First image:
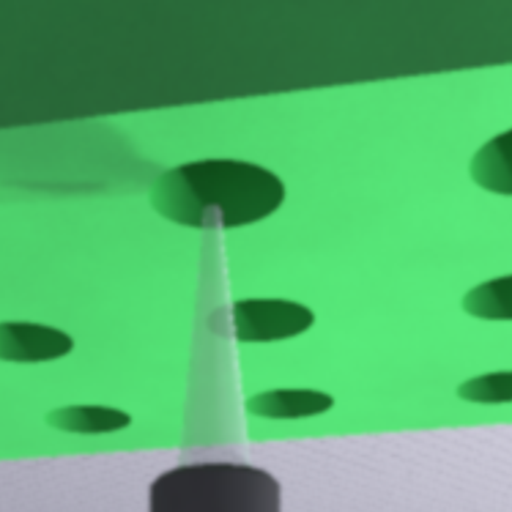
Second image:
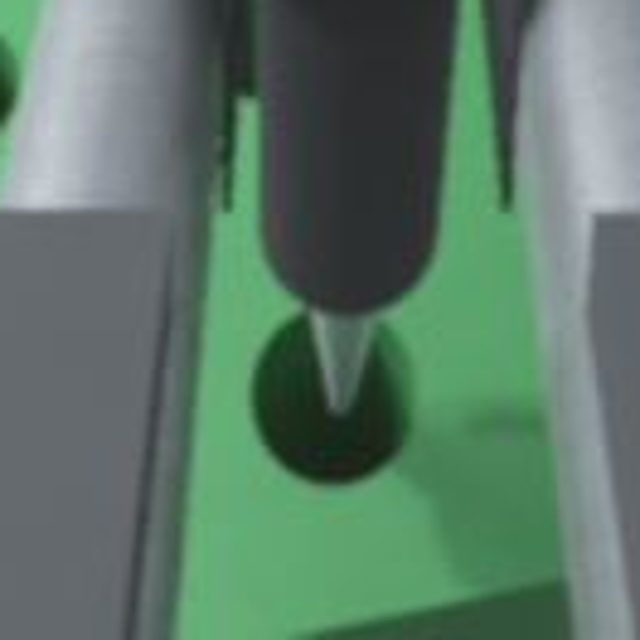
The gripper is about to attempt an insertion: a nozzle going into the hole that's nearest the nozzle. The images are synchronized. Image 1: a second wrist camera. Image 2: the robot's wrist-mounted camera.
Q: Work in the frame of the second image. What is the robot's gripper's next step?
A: It's lined up and straight, so slide it straight in.
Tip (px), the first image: [211, 209]
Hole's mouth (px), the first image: [216, 195]
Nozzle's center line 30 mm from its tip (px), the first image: [214, 457]
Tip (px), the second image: [340, 403]
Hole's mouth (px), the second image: [334, 391]
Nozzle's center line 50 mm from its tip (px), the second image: [353, 118]
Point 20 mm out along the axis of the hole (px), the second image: [338, 289]
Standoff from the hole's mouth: 2.6 mm
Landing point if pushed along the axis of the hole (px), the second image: [340, 416]
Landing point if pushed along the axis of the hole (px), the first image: [211, 186]
